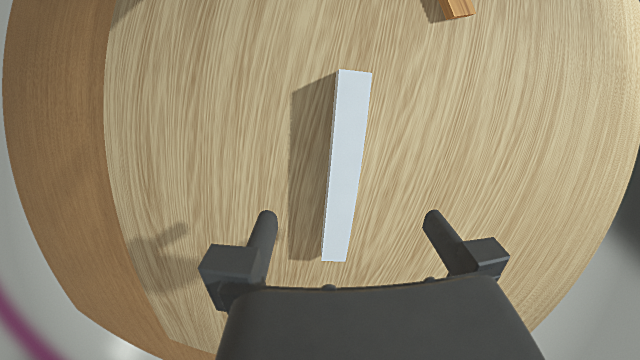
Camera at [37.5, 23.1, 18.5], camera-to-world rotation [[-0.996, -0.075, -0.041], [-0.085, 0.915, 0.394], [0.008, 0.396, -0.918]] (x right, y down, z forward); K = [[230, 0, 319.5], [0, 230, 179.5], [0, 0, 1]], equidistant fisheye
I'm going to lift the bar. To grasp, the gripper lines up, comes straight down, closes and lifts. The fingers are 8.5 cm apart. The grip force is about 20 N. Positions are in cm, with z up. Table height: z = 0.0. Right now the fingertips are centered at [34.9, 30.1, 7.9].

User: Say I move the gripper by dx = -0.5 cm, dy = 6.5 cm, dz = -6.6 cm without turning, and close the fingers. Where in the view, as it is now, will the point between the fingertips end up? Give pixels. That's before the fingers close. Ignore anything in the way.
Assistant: [338, 240]

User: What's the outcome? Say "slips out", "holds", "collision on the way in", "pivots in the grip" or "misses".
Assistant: holds

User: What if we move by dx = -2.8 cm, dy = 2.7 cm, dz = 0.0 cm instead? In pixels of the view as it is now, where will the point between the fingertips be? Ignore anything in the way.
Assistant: [389, 258]

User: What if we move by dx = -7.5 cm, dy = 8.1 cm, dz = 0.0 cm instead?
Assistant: [423, 303]

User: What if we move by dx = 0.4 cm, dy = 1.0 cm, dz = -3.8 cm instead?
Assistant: [340, 204]

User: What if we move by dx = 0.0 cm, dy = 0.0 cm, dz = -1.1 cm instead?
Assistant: [351, 212]

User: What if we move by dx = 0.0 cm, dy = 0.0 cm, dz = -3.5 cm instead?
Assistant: [347, 194]

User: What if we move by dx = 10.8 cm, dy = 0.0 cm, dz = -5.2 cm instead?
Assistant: [208, 173]

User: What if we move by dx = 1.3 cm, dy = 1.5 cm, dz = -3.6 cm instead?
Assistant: [326, 211]

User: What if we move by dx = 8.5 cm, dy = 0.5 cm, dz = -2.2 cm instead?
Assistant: [221, 200]
